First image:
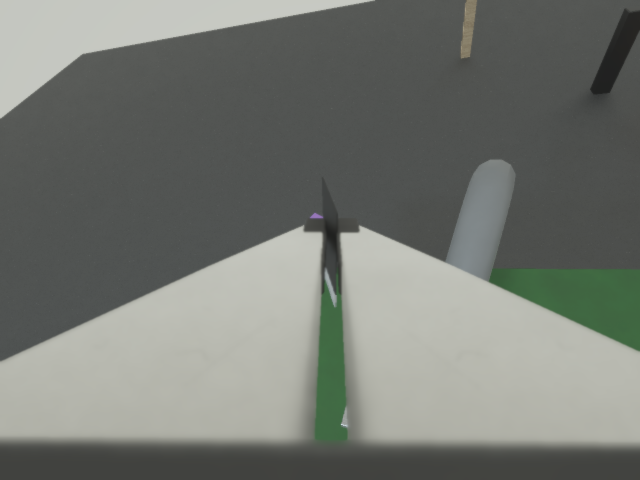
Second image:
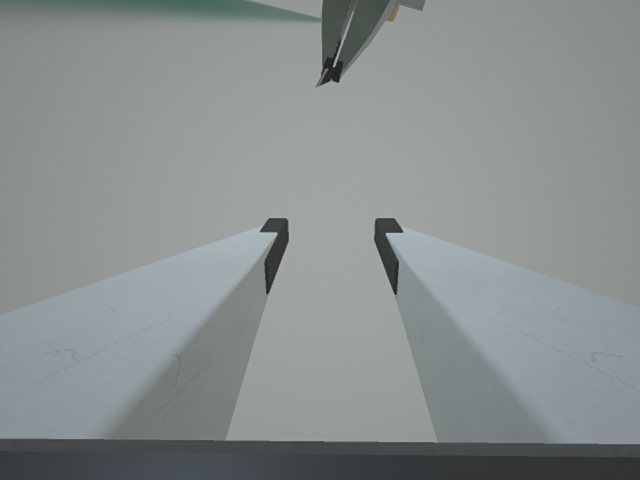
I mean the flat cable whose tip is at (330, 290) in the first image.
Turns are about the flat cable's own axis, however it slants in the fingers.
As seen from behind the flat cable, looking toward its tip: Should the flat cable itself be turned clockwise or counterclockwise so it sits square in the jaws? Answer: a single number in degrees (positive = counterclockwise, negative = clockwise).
-16.2

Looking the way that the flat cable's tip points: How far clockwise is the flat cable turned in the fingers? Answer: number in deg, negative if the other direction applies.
-16.2
